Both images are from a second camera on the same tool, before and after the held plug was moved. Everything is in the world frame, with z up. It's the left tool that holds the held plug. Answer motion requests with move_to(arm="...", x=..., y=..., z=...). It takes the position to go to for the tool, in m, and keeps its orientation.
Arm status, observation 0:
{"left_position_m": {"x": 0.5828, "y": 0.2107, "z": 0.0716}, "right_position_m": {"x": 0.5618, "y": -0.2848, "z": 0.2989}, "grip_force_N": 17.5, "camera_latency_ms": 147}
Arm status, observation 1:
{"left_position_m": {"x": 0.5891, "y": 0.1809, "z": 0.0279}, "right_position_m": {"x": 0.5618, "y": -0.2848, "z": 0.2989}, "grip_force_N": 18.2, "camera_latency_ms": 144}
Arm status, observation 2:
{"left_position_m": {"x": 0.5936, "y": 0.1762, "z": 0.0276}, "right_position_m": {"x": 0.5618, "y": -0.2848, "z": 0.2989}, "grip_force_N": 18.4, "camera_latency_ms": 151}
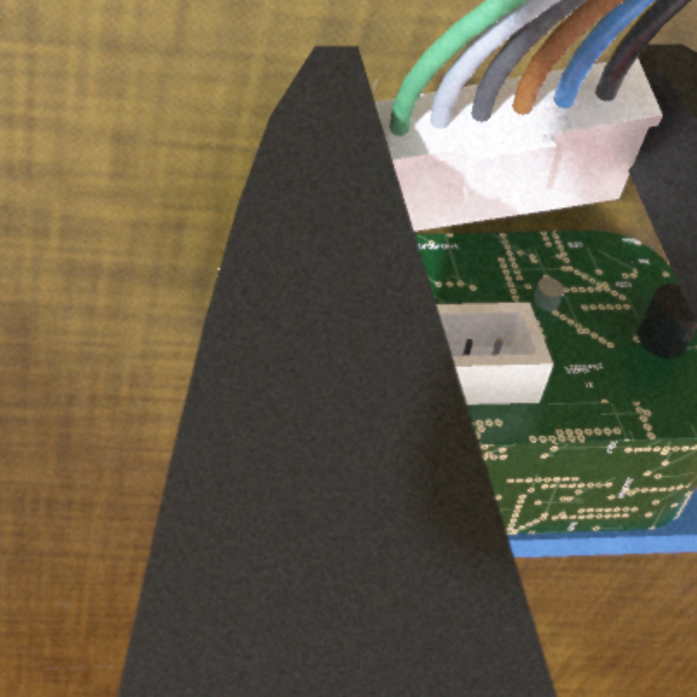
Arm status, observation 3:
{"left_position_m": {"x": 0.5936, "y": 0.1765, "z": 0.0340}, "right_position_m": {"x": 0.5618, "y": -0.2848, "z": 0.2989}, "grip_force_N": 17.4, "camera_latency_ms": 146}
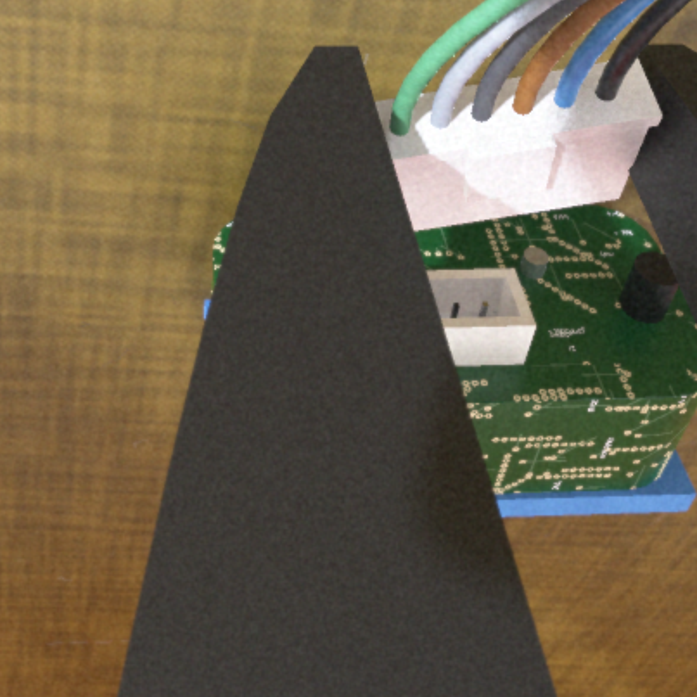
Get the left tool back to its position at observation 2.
move_to(arm="left", x=0.5936, y=0.1762, z=0.0276)
